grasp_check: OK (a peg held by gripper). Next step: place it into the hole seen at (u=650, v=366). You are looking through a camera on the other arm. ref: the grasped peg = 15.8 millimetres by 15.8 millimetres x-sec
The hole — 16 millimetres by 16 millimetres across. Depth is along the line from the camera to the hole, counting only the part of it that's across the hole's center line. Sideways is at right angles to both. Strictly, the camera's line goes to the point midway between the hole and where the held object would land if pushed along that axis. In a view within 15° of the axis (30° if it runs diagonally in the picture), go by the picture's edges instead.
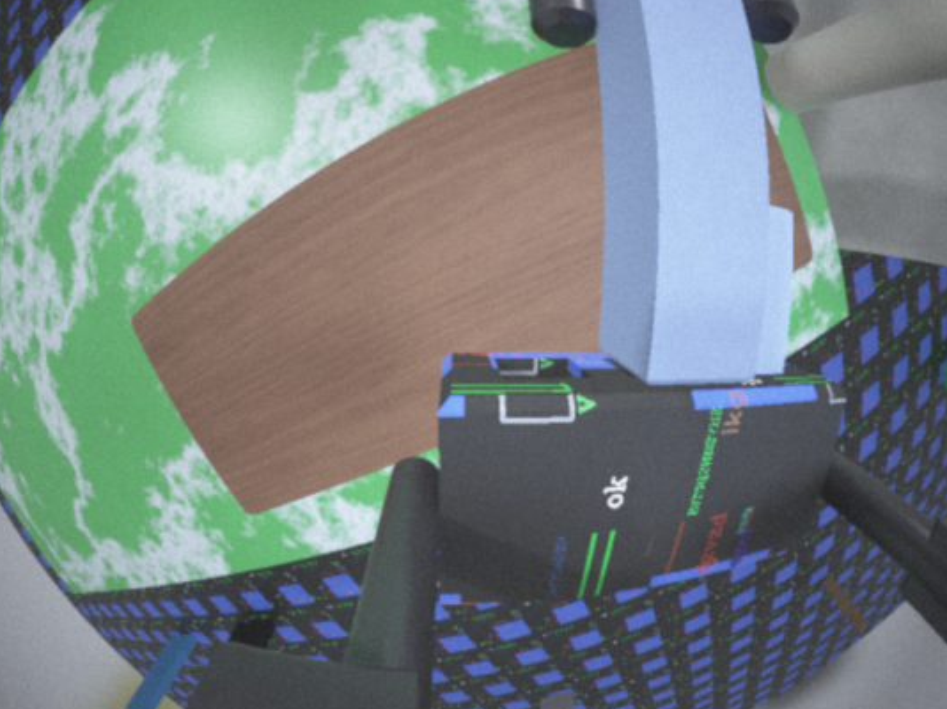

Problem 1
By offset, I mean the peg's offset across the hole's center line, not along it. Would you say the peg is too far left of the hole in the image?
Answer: No
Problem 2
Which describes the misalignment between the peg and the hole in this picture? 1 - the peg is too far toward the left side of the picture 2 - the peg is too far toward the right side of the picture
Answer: 2
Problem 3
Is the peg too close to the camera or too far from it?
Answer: Too close
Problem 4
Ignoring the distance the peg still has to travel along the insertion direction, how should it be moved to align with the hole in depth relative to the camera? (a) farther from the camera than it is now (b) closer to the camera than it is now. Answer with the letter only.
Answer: a
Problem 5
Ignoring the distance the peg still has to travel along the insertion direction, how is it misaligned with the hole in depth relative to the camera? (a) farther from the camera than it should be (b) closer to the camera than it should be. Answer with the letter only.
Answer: b
